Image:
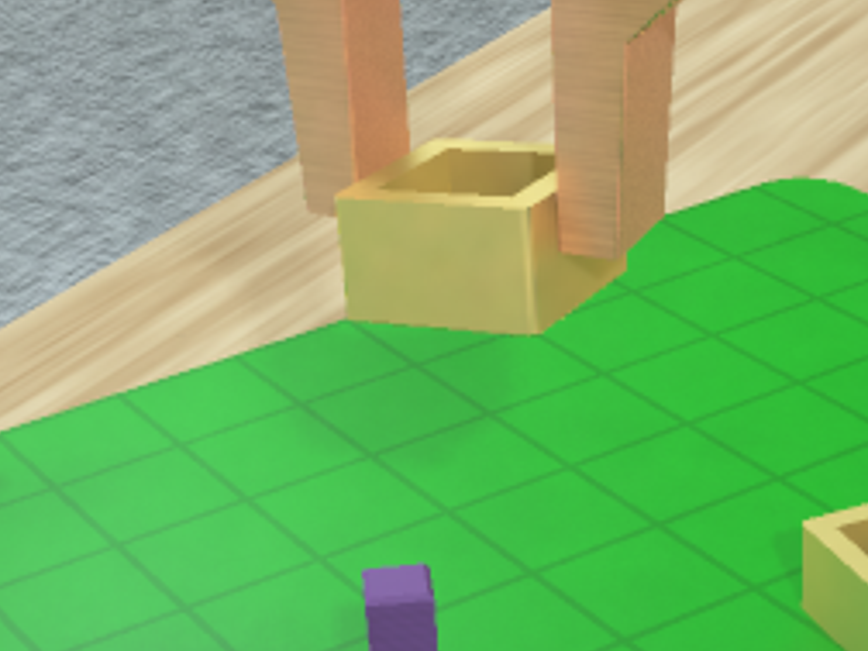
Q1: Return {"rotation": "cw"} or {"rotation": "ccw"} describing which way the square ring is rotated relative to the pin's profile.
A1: {"rotation": "cw"}
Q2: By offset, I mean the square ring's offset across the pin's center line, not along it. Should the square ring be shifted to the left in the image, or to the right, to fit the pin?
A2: It should be shifted to the left.
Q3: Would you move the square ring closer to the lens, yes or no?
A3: Yes
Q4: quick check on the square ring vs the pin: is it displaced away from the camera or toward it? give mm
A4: away from the camera, 3.1 mm
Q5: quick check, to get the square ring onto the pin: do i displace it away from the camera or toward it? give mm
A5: toward the camera, 3.1 mm
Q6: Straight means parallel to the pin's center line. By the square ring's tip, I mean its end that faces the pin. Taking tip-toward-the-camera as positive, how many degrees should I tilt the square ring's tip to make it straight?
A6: -7 degrees
